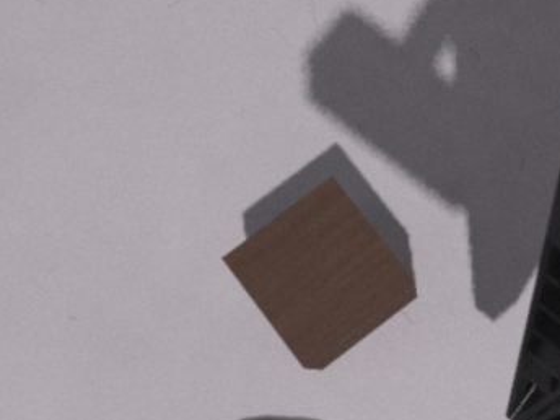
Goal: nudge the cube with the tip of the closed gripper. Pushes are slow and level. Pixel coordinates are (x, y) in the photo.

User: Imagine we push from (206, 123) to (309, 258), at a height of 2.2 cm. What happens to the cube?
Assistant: It slides along with almost no turn.
